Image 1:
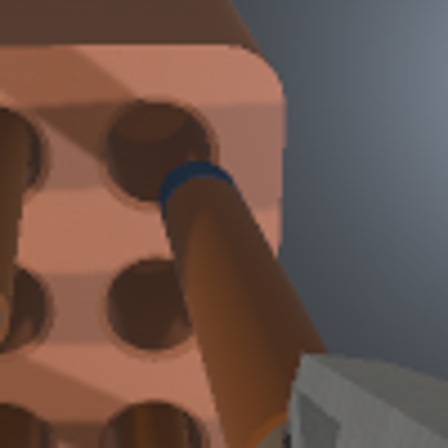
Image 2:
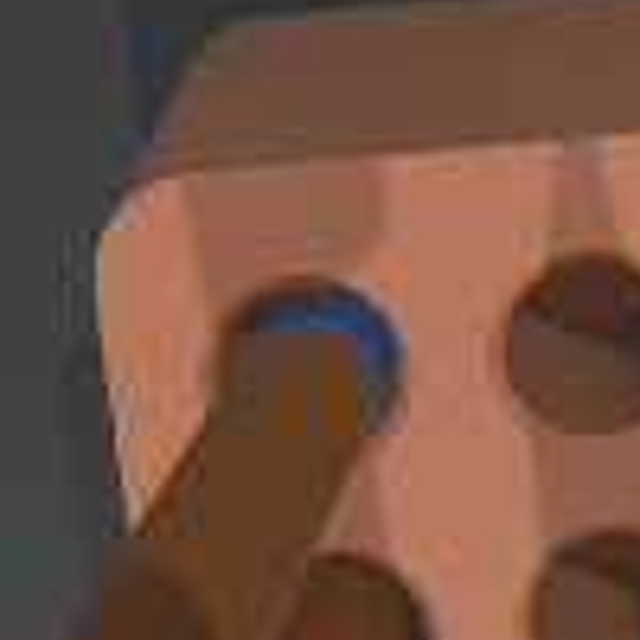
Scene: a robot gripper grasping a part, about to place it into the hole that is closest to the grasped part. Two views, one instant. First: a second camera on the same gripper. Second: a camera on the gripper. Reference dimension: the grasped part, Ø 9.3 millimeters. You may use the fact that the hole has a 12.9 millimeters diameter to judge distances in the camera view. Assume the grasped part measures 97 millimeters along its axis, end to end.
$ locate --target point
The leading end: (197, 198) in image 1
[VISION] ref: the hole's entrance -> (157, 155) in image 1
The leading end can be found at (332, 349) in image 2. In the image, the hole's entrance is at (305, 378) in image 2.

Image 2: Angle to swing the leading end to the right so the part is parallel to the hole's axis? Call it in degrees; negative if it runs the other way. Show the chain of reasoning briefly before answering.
Leading end at (332, 349)
30 mm back along its center line: (249, 499)
If it were straight, that would be at (300, 501)
The difference has a component of 49.9 px to the left
At about 17.45 px/mm, that's 49.9 / 17.45 = 2.9 mm
Its back end leans asin(2.9 / 30) = 6° that way, so its leading end points to the right
Final answer: -6

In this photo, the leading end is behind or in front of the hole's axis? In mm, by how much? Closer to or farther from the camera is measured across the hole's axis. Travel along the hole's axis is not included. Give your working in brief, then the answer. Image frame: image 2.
Image 2: leading end at (332, 349), hole at (305, 378)
Image 1: leading end at (197, 198), hole at (157, 155)
Let g be the gap along the axis, d the offset away from image 2's camera, and s the offset to the right in image 2
s ≈ 1.3 mm
In image 2 it looks -2.3 mm out along the axis: 0.31 g + 0.95 d - 0.01 s = -2.3
In image 1 it looks 5.7 mm out along the axis: 0.29 g - 0.47 d + 0.83 s = 5.7
Solving: g = 7.9 mm, d = -5.0 mm
Final answer: in front, 5.0 mm

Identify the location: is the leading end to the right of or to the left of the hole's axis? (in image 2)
right
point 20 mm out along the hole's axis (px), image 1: (167, 209)
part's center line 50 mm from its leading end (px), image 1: (255, 338)
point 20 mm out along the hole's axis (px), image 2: (283, 473)
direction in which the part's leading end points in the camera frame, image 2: [0.10, -0.34, 0.94]
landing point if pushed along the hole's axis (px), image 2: (338, 316)
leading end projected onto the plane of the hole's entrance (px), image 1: (192, 177)
